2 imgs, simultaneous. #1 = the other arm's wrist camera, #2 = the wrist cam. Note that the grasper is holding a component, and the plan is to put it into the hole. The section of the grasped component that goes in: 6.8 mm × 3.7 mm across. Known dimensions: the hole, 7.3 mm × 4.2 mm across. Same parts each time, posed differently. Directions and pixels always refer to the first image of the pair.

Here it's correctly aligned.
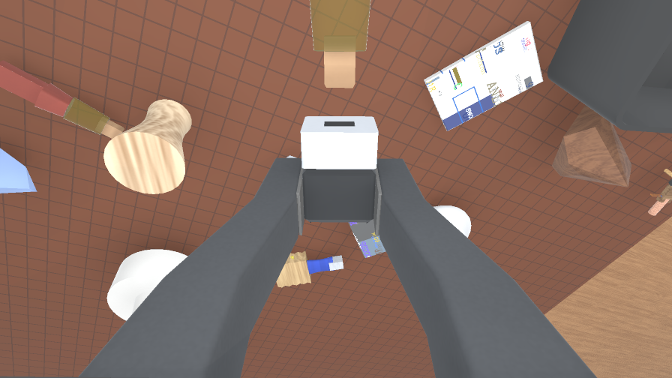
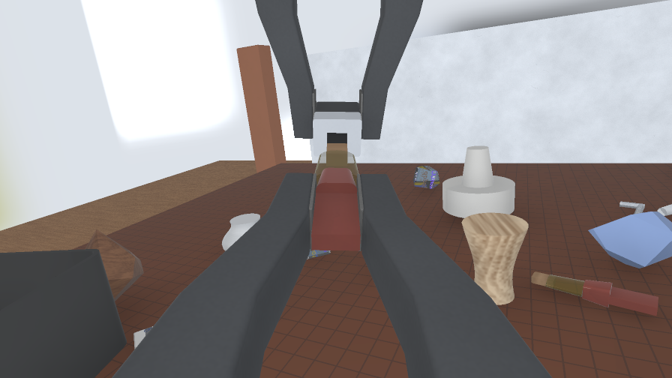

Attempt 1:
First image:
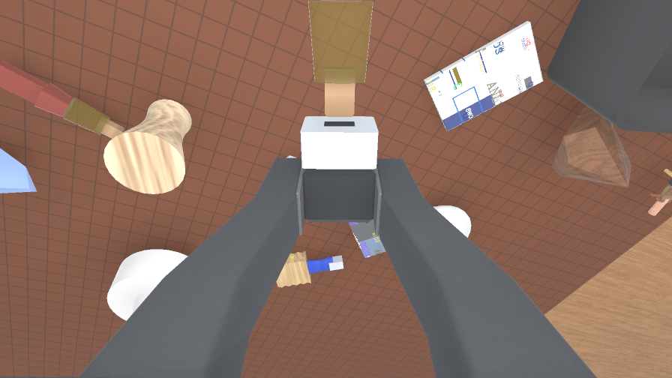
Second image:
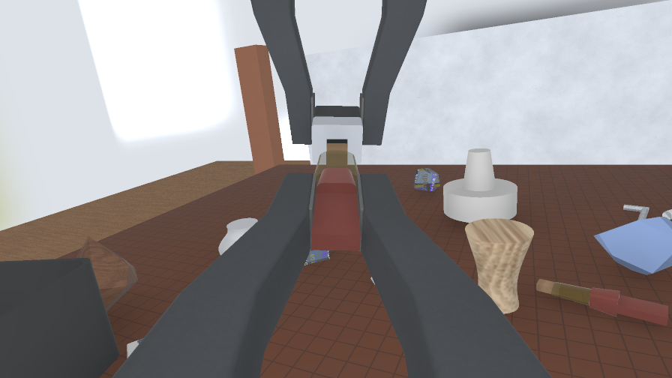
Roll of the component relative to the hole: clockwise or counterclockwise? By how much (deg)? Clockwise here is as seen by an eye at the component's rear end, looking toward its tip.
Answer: 0.0 degrees
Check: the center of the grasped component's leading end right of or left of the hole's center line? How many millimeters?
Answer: 0.0 mm
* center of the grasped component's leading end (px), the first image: (339, 115)
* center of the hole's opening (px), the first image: (339, 123)
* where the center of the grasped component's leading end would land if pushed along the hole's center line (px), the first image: (339, 123)

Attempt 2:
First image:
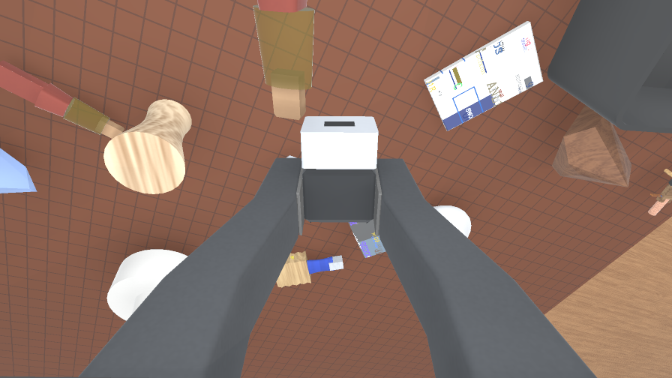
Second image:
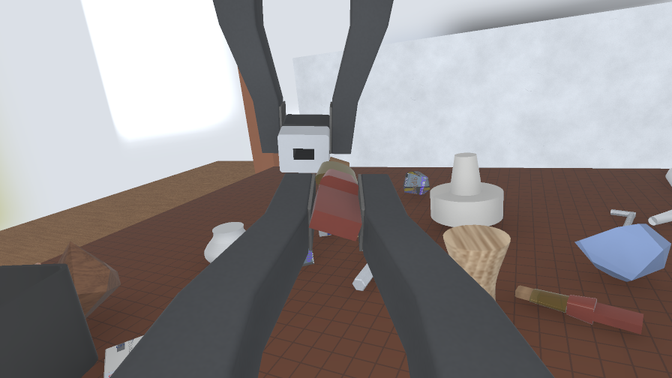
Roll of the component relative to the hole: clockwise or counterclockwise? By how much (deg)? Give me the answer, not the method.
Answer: 16.7 degrees clockwise
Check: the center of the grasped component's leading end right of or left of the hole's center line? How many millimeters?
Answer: 11.8 mm left
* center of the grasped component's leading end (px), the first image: (290, 115)
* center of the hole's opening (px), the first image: (339, 123)
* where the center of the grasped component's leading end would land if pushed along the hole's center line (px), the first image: (290, 120)

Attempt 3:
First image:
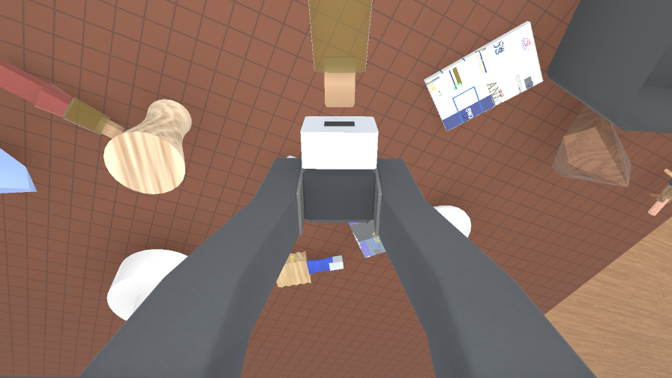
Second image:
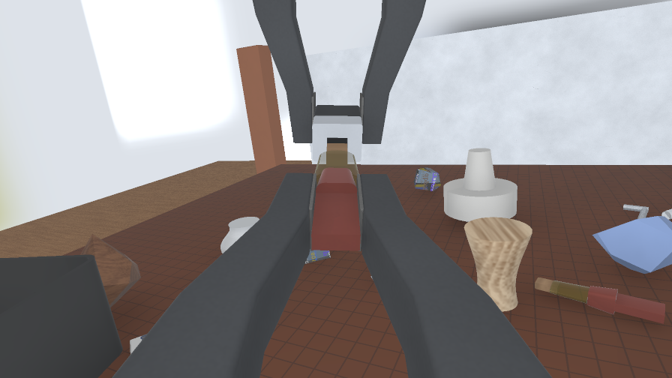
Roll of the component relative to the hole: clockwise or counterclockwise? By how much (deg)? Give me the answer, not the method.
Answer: 0.0 degrees
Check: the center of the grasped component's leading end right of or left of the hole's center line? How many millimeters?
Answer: 0.0 mm
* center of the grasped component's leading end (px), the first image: (339, 105)
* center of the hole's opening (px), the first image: (339, 123)
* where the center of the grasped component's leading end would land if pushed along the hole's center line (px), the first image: (339, 124)

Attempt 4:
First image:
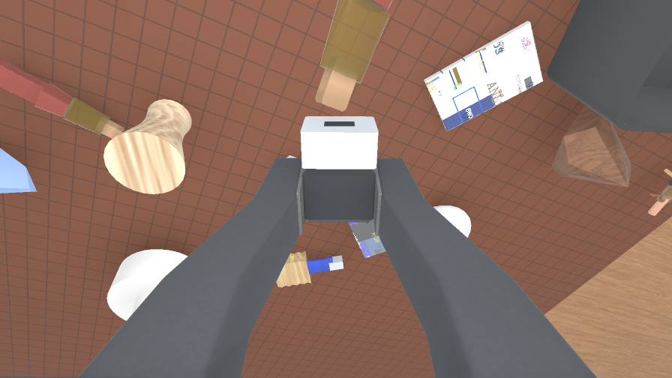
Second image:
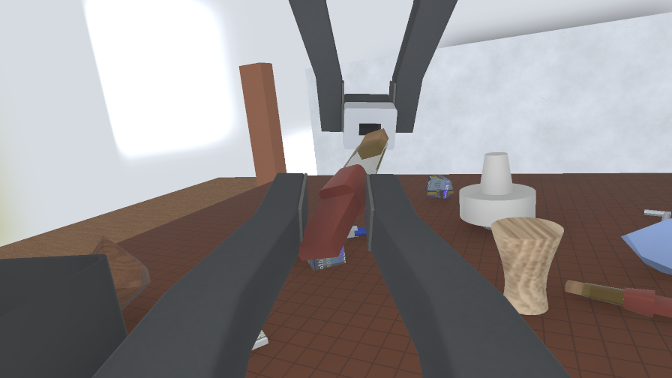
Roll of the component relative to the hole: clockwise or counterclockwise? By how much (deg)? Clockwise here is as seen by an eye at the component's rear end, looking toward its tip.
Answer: 28.4 degrees counterclockwise
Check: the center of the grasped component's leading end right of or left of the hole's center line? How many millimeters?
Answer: 2.4 mm left
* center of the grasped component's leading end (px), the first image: (329, 106)
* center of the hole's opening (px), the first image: (339, 123)
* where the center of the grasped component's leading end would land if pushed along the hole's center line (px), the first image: (329, 123)

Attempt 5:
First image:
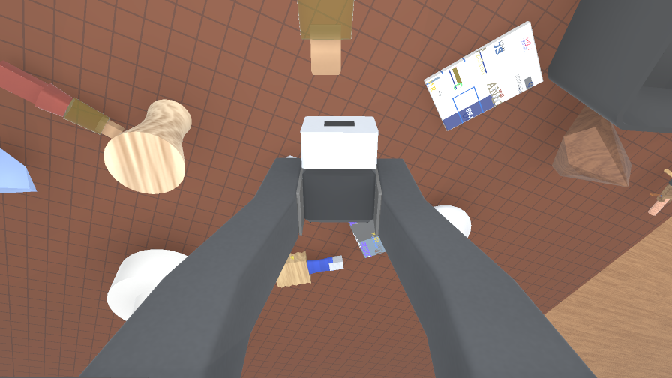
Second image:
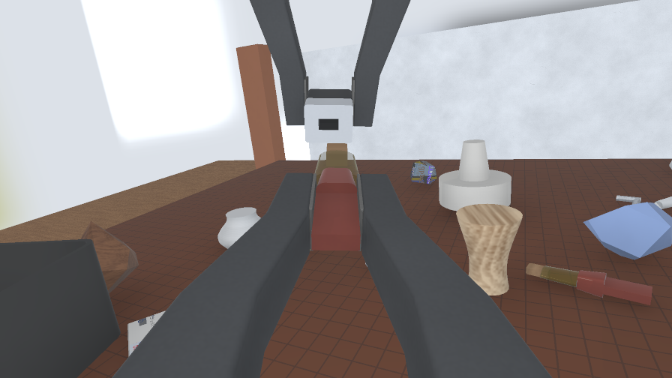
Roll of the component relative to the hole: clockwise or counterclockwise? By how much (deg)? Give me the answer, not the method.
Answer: 0.0 degrees
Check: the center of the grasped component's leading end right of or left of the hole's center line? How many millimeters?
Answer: 3.1 mm left
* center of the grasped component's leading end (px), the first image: (326, 74)
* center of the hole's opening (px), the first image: (339, 123)
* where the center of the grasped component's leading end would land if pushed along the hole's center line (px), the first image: (326, 118)
